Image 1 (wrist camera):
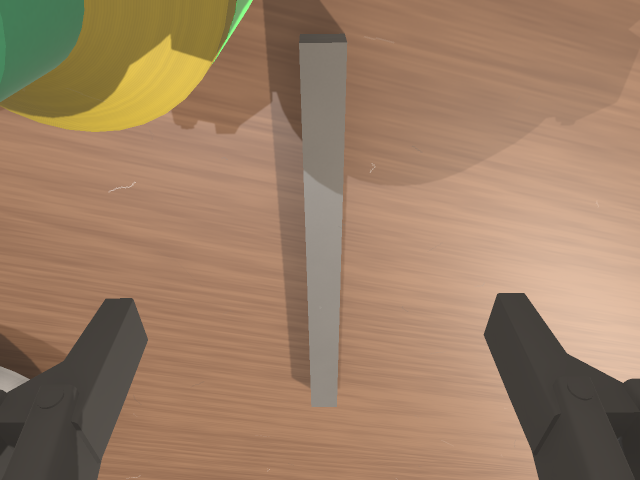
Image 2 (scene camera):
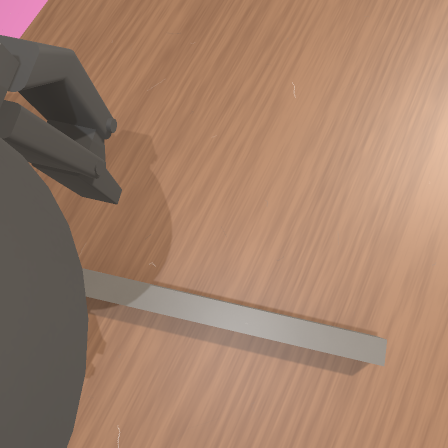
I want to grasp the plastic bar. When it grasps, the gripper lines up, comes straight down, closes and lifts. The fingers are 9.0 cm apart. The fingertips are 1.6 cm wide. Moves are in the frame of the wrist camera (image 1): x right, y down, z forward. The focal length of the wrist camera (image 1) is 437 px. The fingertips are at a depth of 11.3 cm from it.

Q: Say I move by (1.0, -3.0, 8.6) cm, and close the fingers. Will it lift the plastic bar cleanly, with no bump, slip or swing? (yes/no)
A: yes

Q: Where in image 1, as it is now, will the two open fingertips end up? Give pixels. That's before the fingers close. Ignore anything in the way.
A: (241, 220) and (438, 217)
